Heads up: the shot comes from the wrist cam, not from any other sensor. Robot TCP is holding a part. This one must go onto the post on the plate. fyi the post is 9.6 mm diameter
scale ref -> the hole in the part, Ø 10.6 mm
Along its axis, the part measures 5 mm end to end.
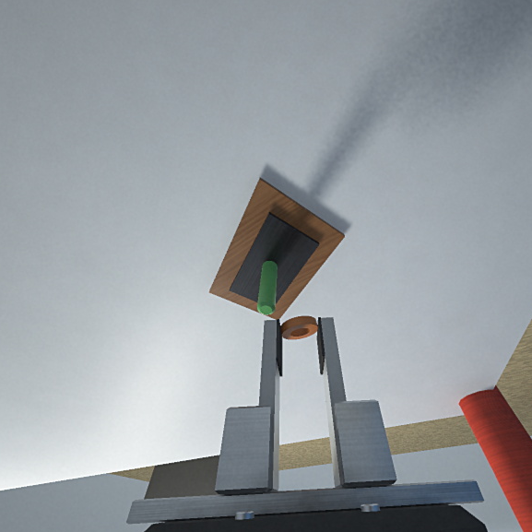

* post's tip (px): [266, 310]
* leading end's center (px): [298, 324]
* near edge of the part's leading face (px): [301, 315]
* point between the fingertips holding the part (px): [299, 329]
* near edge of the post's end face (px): [265, 305]
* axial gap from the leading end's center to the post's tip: 5.9 mm
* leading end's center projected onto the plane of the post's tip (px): [298, 316]
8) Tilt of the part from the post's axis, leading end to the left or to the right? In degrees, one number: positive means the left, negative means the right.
11.2
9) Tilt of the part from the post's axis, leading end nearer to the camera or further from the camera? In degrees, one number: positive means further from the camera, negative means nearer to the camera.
-18.8
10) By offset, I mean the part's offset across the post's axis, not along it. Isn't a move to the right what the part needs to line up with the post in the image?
No
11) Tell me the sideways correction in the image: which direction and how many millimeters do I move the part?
Left, 17.3 mm
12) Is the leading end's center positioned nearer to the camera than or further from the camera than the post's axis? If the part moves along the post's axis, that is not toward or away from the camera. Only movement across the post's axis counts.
further
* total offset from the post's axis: 17.7 mm
